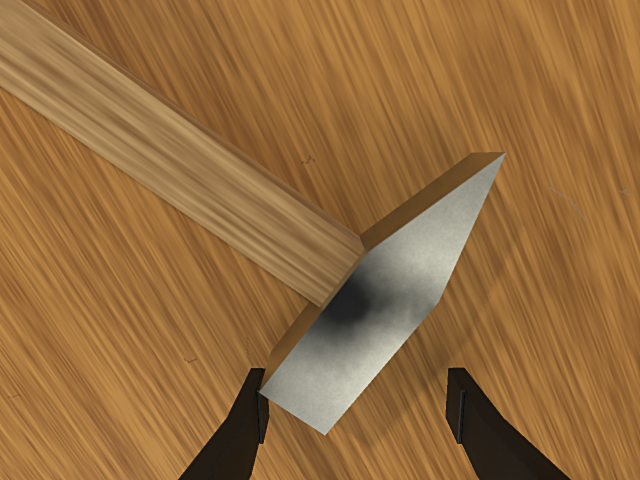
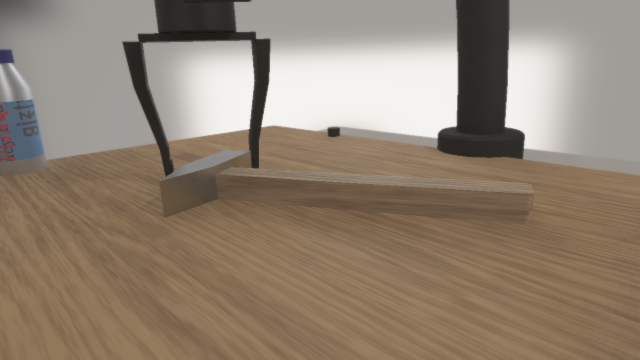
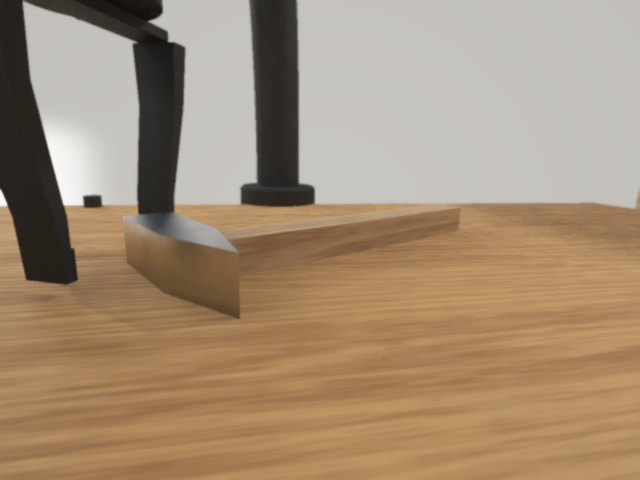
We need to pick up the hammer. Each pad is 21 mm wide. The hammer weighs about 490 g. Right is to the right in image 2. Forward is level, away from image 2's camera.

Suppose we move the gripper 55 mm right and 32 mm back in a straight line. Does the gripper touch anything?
Yes
